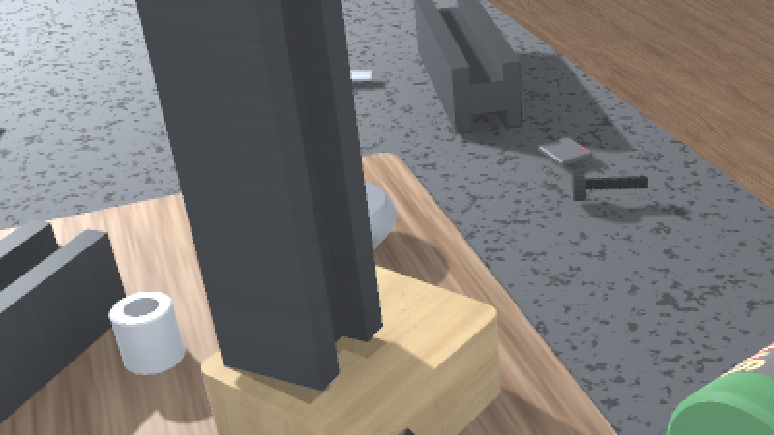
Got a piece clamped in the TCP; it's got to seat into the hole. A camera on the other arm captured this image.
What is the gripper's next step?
Twist the piece 10° clockwise, as seen from its rear end. Then guide it straight in.
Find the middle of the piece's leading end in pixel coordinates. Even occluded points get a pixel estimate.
(305, 348)
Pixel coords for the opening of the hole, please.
(306, 353)
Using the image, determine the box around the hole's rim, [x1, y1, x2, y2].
[231, 311, 380, 402]
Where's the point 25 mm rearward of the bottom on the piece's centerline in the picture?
(293, 279)
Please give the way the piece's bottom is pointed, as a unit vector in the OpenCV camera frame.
[0.03, 0.83, 0.56]
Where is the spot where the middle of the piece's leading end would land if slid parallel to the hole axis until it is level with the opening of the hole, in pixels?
(306, 353)
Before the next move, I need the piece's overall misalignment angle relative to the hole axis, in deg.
0
